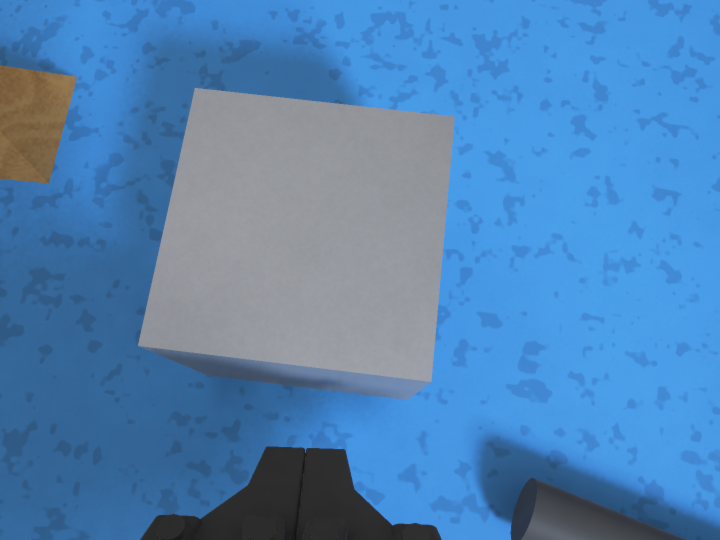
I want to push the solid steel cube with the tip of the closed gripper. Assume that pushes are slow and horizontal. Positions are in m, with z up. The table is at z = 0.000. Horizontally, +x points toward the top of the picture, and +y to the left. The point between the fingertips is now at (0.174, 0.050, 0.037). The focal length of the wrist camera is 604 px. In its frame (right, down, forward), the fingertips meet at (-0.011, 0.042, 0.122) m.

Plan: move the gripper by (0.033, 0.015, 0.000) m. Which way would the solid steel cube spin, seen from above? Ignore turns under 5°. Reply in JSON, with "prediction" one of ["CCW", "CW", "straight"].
{"prediction": "CW"}

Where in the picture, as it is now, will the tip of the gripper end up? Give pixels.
(240, 320)

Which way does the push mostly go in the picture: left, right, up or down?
up

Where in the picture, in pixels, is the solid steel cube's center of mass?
(314, 263)

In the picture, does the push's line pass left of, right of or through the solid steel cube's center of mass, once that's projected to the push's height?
Left of it

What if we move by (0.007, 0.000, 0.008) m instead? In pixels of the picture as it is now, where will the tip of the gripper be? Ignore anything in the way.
(304, 446)
